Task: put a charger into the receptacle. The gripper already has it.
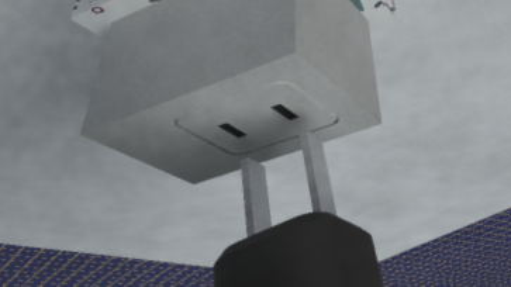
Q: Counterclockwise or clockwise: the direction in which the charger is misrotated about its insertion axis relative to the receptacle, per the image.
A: clockwise

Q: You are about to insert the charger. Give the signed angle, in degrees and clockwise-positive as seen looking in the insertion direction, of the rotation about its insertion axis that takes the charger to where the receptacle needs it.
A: -3°

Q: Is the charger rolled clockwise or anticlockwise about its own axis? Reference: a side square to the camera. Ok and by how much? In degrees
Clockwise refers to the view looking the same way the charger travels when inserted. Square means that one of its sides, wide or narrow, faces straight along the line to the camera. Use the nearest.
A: Anticlockwise, 26 degrees

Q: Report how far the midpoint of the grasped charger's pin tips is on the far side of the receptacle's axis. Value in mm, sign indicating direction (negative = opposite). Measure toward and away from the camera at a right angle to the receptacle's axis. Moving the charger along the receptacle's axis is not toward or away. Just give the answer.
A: -3.2

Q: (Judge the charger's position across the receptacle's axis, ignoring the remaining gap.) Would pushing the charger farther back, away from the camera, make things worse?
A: No

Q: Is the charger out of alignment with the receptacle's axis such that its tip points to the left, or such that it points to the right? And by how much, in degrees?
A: Left, 8 degrees

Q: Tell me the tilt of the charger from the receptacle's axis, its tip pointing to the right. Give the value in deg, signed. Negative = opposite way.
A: -8

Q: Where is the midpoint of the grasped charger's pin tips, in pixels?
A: [281, 148]

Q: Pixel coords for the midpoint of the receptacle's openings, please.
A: [258, 121]

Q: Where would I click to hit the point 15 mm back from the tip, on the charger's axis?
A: [293, 235]

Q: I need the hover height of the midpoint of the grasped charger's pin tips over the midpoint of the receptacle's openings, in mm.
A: 6.9 mm

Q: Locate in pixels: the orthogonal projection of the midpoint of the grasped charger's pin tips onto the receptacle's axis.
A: [257, 156]

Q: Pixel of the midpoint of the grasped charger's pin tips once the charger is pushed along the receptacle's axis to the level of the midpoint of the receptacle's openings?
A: [281, 113]
